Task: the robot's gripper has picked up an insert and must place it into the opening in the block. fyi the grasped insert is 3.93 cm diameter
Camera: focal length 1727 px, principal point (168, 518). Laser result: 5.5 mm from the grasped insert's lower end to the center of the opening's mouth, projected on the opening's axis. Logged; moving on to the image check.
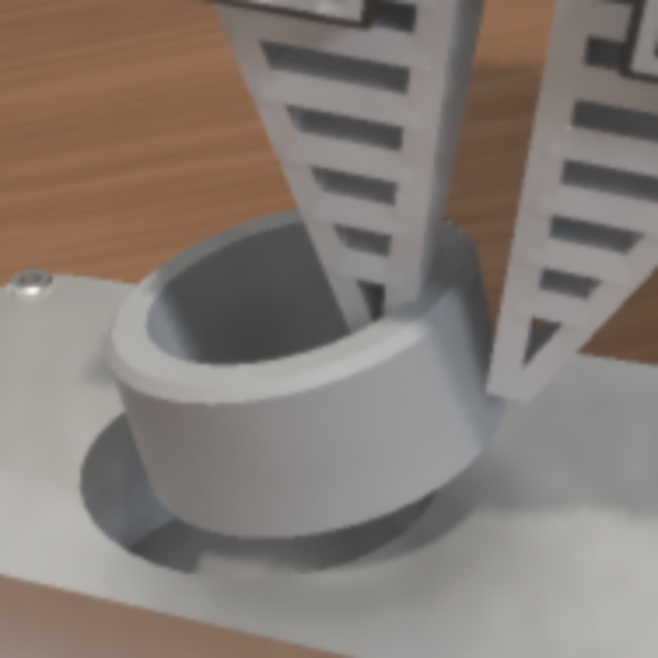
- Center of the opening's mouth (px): (259, 465)
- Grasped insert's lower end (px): (323, 426)
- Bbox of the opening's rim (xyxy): [80, 369, 441, 579]
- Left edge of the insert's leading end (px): (149, 466)
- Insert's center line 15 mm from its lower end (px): (289, 306)
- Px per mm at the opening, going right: 9.1
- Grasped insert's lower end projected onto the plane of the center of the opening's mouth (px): (324, 468)
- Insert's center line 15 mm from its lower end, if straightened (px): (319, 305)
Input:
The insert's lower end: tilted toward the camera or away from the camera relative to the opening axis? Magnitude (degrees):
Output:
Toward, 3 degrees
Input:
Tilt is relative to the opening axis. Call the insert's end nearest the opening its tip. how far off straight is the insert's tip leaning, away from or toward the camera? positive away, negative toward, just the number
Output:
-3°
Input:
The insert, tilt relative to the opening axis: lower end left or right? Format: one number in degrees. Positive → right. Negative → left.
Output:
12
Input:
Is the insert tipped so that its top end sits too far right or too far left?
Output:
left
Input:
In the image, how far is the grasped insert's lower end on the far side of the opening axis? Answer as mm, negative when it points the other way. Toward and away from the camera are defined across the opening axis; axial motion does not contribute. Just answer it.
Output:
-1.2
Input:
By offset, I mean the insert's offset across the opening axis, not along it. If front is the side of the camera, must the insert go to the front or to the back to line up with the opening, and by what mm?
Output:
To the back, 1.2 mm.
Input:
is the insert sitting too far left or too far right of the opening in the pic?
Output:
too far right
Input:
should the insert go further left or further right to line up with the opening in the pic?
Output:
further left
